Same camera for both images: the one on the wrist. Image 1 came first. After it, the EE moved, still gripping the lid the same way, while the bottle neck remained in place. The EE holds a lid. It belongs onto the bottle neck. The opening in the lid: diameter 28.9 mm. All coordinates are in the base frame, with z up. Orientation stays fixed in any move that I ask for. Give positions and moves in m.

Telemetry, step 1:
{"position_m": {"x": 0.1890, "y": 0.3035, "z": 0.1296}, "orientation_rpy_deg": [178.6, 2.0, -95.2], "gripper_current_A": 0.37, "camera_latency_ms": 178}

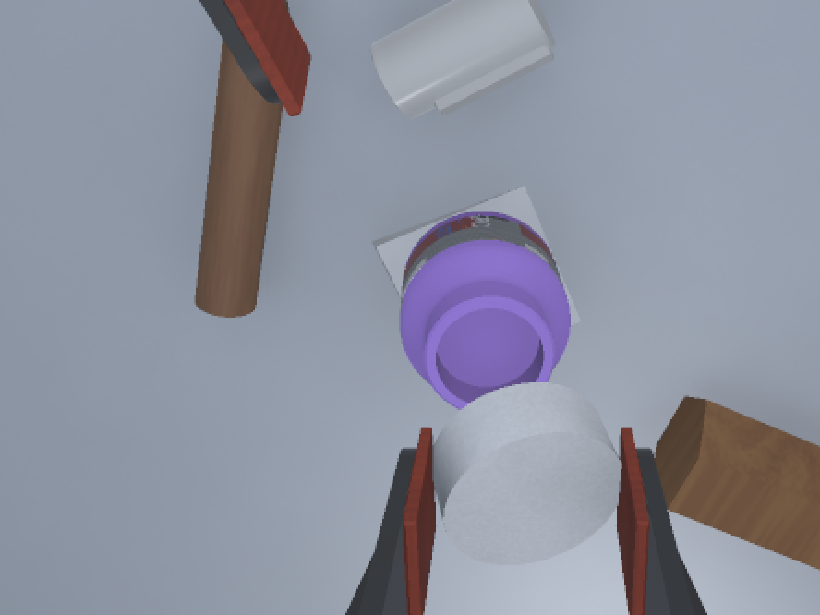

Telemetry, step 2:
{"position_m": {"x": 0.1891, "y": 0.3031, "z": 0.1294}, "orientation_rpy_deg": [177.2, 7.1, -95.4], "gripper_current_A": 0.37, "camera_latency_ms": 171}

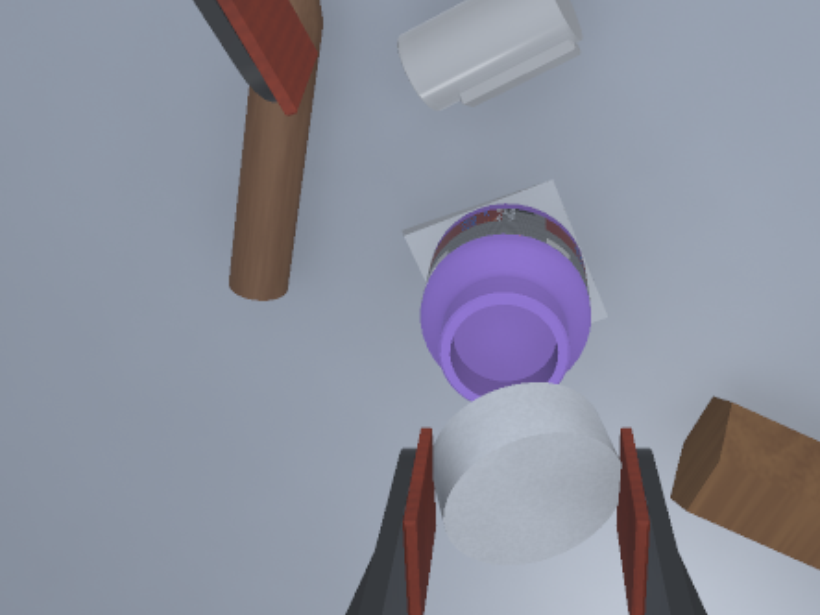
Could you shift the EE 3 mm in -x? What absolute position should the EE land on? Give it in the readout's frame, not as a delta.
{"x": 0.1861, "y": 0.3031, "z": 0.1294}
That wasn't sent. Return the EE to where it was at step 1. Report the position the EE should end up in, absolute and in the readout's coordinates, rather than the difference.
{"x": 0.1890, "y": 0.3035, "z": 0.1296}
